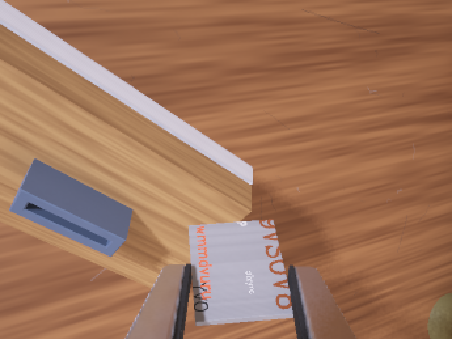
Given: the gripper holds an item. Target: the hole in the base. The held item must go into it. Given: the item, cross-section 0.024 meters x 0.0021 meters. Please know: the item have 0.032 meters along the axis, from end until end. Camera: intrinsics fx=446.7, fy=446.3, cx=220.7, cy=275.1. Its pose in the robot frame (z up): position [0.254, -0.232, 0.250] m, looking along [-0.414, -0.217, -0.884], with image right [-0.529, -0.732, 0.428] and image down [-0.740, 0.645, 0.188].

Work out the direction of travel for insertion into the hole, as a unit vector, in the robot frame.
[0.31, -0.66, -0.68]
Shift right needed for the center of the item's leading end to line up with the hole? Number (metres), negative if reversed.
-0.0451
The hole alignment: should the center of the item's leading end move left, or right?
left
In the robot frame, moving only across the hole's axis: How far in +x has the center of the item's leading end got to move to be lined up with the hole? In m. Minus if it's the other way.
0.0226
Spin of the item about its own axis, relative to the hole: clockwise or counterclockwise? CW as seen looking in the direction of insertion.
counterclockwise
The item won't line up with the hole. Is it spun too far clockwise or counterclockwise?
It's spun 38° too far counterclockwise.
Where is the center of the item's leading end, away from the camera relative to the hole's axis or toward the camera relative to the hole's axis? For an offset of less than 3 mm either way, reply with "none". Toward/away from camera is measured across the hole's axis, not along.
toward
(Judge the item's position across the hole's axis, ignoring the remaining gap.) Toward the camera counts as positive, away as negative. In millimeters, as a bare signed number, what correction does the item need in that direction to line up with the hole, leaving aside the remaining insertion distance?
-15.2
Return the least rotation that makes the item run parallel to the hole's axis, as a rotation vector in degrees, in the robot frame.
[-5, 2, -4]
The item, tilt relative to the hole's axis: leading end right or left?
left
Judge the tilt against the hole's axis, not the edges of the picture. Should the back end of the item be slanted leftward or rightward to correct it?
It should be slanted leftward.
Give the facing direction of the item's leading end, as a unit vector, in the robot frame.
[0.38, -0.57, -0.73]
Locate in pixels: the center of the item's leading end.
(230, 224)
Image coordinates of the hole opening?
(69, 226)
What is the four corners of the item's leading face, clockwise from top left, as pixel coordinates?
(188, 225), (272, 218), (272, 223), (188, 230)
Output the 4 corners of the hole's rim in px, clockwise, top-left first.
(28, 203), (110, 242), (105, 247), (24, 210)
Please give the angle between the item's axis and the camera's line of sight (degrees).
46 degrees
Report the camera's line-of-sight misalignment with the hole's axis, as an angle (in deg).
49 degrees
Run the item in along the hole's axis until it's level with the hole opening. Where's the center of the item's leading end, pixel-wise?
(230, 220)
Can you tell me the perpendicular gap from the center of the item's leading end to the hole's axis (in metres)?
0.0476 m
